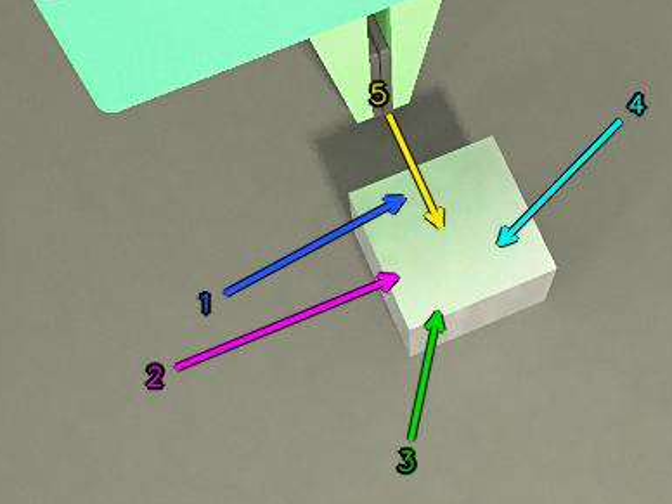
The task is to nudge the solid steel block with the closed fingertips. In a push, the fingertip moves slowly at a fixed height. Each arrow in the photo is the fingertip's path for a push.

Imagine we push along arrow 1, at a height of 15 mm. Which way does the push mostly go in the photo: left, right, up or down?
right

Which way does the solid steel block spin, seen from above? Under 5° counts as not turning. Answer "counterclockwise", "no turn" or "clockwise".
clockwise
